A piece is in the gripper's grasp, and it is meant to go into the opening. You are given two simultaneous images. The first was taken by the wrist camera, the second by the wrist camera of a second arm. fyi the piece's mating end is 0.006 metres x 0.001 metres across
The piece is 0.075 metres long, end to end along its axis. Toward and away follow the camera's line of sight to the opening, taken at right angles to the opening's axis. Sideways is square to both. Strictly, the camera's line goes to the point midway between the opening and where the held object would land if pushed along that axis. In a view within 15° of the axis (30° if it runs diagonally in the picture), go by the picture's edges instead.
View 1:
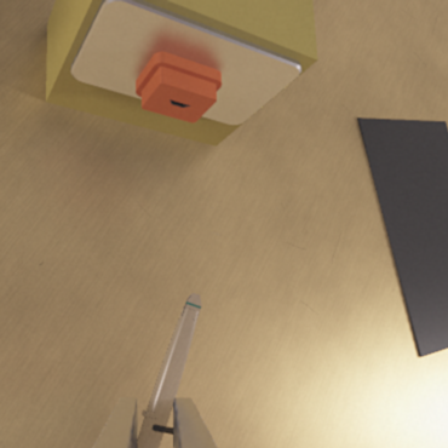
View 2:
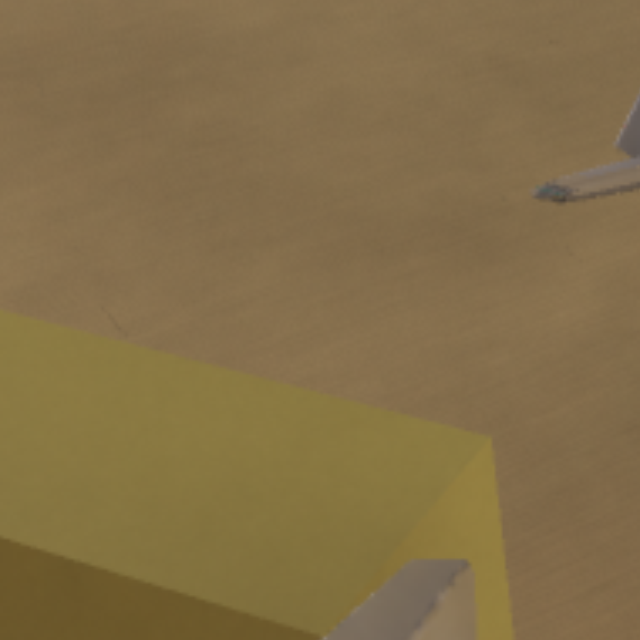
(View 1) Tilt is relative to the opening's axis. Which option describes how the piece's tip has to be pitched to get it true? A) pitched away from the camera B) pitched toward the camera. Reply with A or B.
A
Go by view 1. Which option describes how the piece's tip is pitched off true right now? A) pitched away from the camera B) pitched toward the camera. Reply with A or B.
B
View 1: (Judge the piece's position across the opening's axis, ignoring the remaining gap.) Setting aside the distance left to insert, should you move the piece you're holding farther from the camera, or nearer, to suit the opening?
Farther
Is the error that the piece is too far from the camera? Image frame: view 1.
No
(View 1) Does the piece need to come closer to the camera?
No.
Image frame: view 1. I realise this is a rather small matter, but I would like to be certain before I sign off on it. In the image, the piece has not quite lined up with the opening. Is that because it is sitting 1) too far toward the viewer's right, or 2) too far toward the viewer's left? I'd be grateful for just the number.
1
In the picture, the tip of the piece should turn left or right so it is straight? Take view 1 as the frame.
left
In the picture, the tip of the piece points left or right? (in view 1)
right
